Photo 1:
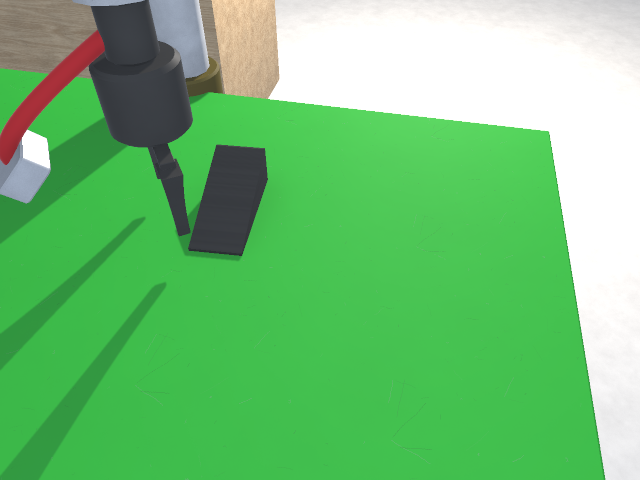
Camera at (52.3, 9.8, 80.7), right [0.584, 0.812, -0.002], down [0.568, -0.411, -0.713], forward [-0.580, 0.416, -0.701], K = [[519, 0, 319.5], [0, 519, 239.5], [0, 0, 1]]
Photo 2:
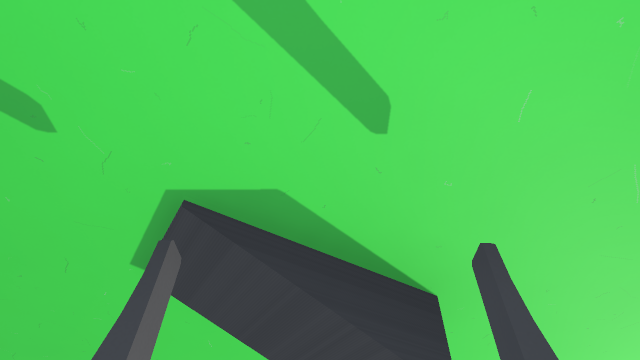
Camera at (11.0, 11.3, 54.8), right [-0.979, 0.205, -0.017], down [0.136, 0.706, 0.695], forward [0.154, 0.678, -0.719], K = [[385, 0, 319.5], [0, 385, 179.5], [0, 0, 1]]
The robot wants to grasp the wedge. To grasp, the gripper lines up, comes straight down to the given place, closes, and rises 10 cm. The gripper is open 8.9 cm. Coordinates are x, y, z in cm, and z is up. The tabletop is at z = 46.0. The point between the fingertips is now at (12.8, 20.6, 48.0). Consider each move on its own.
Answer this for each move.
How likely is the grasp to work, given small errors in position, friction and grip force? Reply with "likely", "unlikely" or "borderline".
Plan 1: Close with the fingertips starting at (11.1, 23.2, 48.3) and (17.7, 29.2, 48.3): borderline
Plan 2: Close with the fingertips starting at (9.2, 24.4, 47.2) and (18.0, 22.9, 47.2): unlikely
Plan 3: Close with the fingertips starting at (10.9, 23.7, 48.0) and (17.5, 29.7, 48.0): likely
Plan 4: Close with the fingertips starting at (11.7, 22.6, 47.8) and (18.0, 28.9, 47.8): likely
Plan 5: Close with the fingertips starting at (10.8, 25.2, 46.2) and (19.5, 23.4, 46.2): unlikely
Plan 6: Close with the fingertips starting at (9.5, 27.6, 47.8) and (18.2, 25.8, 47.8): unlikely
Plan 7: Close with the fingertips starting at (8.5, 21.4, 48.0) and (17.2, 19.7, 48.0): unlikely
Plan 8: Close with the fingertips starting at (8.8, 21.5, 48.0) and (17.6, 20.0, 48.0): unlikely
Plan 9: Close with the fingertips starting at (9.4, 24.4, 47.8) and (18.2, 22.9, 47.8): unlikely
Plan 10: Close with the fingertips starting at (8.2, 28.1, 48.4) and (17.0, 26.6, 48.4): unlikely
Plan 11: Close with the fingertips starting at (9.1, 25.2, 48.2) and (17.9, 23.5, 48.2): unlikely
